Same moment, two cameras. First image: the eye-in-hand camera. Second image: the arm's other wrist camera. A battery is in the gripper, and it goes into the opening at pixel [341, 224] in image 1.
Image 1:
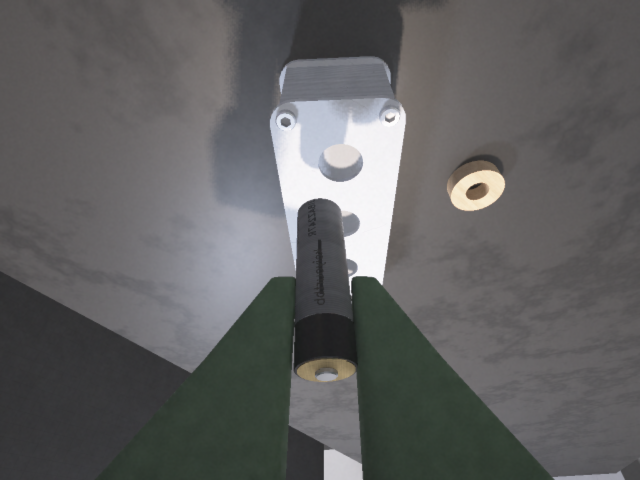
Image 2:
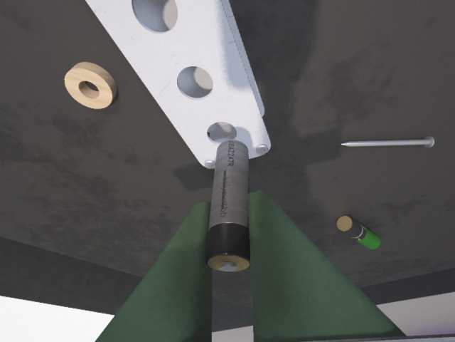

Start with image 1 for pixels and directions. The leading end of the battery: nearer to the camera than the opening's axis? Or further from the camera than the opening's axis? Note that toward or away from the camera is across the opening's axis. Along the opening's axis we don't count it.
nearer

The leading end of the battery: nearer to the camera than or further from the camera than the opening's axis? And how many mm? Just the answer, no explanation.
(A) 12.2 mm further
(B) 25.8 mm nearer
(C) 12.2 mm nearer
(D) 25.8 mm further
B

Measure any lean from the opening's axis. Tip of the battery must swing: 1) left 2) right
2

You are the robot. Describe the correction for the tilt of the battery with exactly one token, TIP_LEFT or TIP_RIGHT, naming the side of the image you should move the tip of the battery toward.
TIP_RIGHT

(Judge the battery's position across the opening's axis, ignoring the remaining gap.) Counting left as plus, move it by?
-7.9 mm
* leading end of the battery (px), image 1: (319, 214)
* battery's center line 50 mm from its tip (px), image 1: (326, 371)
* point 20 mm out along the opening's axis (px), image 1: (343, 261)
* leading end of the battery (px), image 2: (232, 151)
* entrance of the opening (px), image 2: (195, 84)
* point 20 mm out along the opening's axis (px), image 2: (190, 109)
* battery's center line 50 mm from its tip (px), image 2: (228, 264)
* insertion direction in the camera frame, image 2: [-0.01, -0.73, 0.68]
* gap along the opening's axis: 21.0 mm
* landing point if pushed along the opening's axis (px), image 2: (232, 123)
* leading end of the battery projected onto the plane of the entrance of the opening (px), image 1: (319, 175)
